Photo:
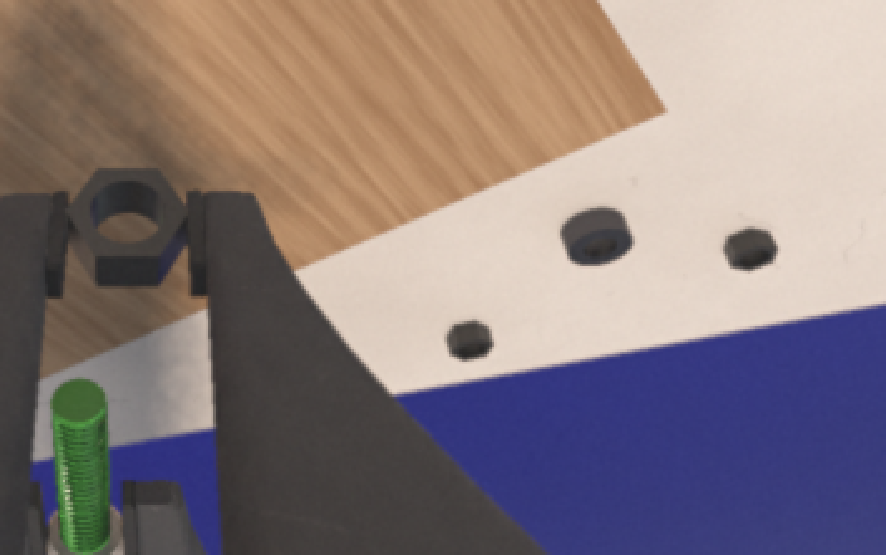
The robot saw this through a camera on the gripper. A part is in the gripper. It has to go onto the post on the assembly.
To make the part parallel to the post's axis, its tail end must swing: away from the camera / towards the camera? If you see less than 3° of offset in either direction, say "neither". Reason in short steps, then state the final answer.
If it were straight, the part would be seen about 45° from end-on
It's seen about 34° from end-on
Its tail end leans 45 - 34 = 11° towards the camera, so its leading end points away from the camera
=> away
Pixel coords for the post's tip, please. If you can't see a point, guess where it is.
(78, 400)
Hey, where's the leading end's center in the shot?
(127, 243)
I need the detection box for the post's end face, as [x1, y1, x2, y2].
[50, 377, 106, 423]
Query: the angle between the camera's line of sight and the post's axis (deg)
39°
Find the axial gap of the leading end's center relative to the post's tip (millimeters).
29.2 mm
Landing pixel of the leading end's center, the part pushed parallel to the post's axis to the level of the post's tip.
(130, 400)
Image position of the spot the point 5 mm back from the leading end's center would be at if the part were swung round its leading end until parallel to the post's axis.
(127, 213)
